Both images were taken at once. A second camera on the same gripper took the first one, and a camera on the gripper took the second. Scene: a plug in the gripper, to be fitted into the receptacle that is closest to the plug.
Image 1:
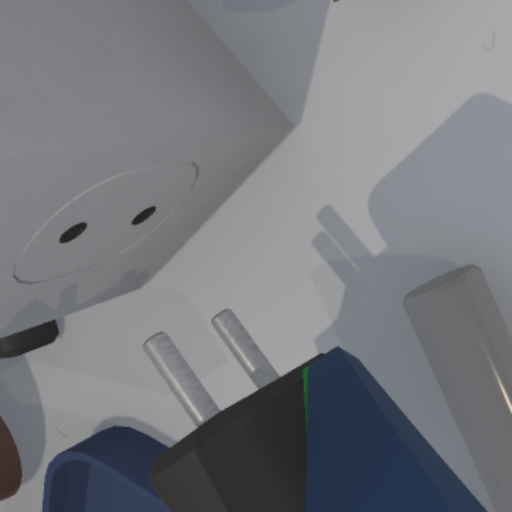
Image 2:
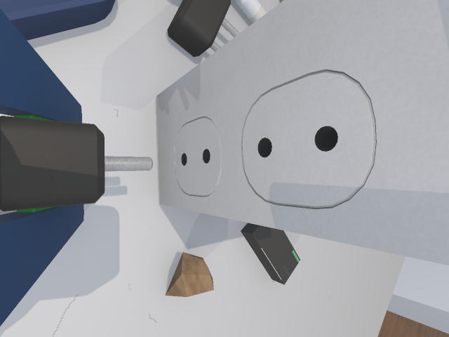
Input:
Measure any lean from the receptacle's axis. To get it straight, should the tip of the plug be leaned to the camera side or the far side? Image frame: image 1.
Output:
Lean it 2.4° to the camera side.

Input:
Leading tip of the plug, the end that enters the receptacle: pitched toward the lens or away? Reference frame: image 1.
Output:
Away

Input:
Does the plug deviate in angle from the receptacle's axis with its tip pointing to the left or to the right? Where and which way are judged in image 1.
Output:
Right

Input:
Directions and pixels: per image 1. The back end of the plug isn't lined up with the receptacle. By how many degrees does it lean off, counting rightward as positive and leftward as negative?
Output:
-2.4°

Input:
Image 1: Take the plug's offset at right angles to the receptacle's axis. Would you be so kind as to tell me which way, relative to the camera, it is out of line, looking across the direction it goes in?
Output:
Toward the camera

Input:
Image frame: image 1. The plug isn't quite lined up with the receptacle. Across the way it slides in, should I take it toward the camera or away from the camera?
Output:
away

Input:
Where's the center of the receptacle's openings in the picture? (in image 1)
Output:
(110, 223)

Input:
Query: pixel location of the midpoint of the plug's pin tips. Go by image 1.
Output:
(188, 325)

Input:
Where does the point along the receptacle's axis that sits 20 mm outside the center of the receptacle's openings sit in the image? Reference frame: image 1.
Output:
(176, 315)

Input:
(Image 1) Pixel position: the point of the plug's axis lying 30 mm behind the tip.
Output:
(296, 474)

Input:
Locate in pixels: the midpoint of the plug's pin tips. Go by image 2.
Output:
(140, 163)

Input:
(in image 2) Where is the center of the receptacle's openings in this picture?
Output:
(194, 157)

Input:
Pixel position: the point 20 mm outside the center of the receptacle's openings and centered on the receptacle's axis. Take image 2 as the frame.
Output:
(146, 157)

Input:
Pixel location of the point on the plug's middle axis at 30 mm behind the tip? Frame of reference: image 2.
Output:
(34, 163)

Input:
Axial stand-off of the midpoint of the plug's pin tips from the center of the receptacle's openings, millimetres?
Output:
23 mm

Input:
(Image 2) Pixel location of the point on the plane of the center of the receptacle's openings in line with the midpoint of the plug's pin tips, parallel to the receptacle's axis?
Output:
(196, 163)

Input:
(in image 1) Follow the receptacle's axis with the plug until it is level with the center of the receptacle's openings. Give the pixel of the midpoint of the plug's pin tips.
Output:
(110, 217)
